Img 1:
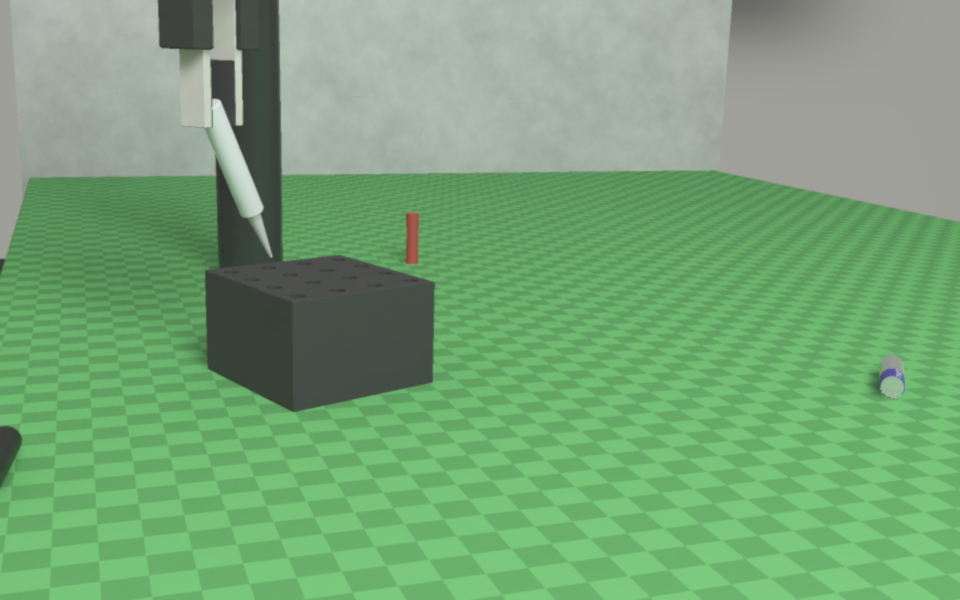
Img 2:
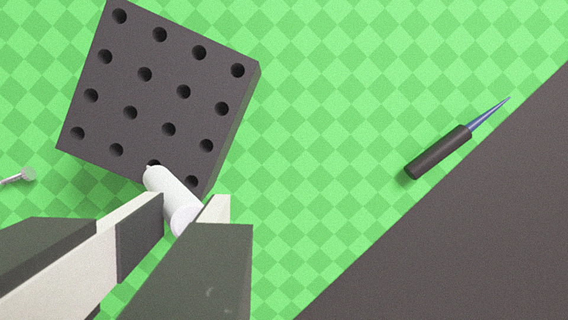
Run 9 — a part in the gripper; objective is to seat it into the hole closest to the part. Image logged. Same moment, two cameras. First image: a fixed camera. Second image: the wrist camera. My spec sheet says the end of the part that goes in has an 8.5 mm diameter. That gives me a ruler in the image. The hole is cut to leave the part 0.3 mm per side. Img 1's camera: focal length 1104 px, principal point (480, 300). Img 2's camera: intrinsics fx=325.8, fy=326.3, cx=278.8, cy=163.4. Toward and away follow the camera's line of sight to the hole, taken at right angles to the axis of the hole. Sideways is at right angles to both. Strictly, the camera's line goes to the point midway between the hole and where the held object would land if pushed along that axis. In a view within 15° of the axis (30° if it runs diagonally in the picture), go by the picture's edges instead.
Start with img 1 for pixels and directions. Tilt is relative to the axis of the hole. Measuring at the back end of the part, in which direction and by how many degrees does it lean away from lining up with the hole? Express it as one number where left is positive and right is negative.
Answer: +18°

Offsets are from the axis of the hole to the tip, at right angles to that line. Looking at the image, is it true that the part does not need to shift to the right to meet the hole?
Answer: Yes

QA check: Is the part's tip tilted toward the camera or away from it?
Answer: The tip is tilted 22° away from the camera.

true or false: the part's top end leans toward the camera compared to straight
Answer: true
